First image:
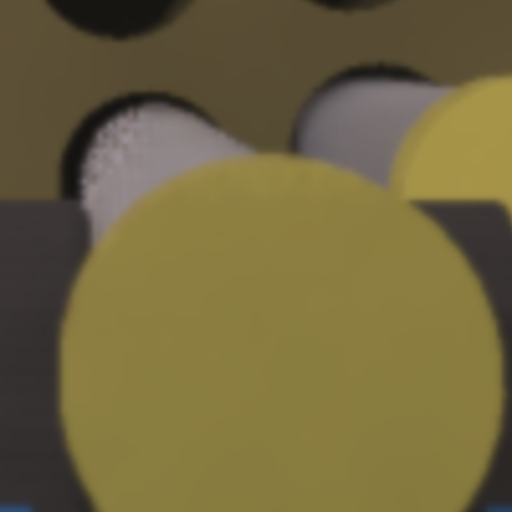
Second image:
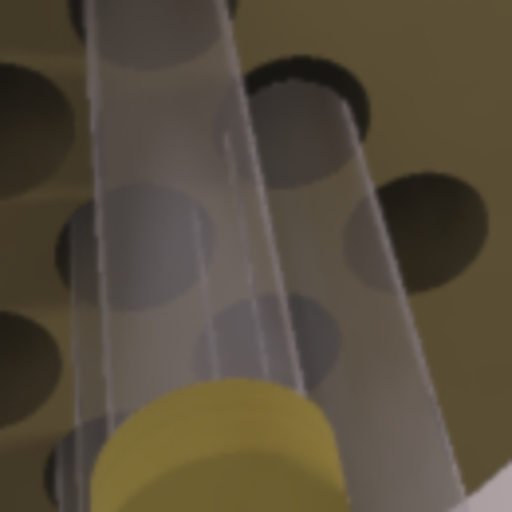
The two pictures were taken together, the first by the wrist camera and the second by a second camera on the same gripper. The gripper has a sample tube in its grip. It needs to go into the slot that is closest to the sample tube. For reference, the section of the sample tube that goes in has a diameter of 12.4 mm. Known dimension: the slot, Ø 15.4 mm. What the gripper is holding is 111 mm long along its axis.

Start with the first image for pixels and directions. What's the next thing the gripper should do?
It's lined up and straight, so slide it straight in.
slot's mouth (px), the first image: (147, 180)
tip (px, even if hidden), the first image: (156, 177)
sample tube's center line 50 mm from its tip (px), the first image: (187, 228)
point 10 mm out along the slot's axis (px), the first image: (152, 188)
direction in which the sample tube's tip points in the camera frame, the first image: [0.00, -0.02, 1.00]
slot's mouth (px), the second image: (292, 123)
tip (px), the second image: (288, 130)
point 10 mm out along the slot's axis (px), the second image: (308, 187)
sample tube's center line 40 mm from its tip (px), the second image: (363, 445)
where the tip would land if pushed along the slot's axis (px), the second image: (288, 129)
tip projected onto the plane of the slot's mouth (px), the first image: (156, 177)
